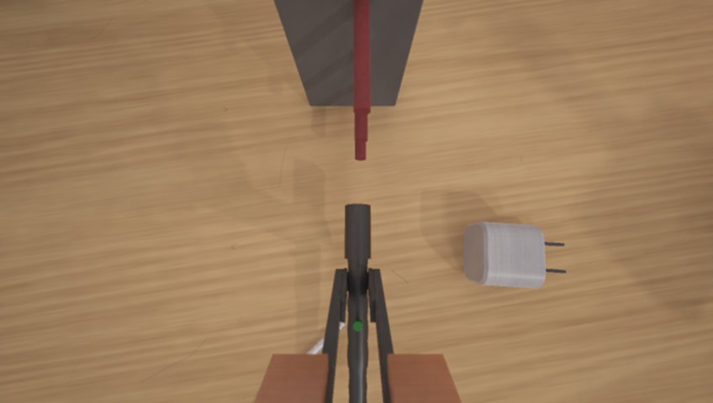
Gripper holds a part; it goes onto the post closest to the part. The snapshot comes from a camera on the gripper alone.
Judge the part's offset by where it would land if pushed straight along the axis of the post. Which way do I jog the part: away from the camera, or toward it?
away

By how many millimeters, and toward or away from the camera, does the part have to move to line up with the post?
3.0 mm away from the camera.

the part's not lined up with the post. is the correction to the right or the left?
to the right

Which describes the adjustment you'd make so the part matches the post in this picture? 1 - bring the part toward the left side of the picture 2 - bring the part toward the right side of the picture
2
